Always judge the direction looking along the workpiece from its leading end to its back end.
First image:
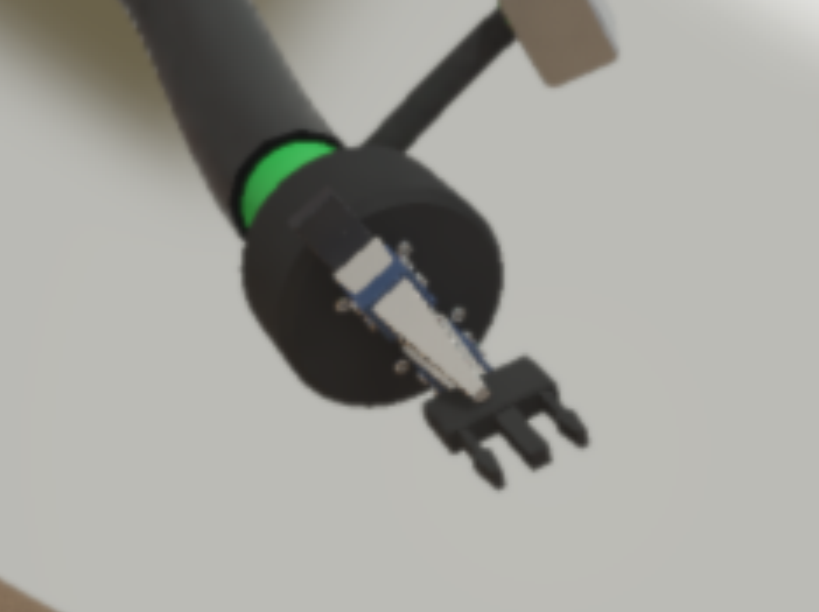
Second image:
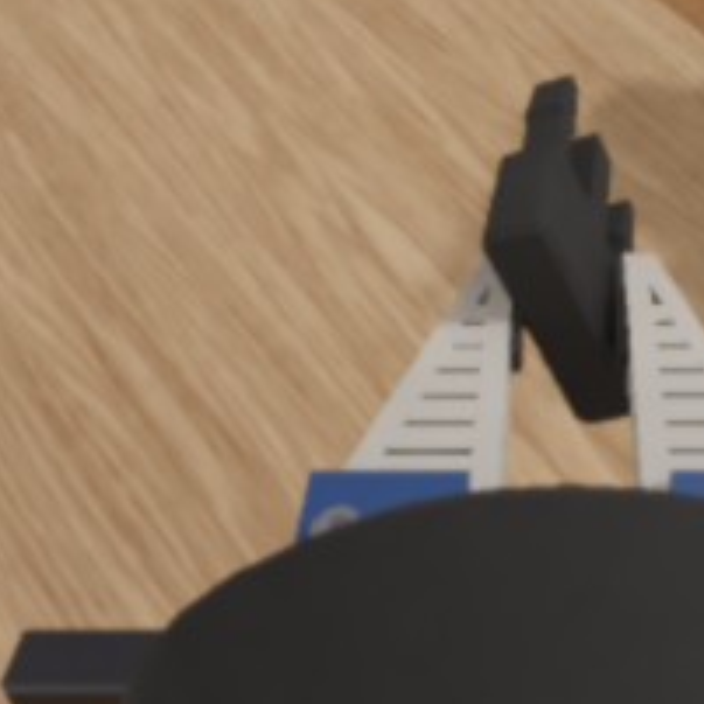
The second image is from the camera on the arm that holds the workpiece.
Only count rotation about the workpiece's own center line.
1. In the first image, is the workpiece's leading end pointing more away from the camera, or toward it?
toward

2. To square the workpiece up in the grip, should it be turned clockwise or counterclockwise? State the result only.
counterclockwise
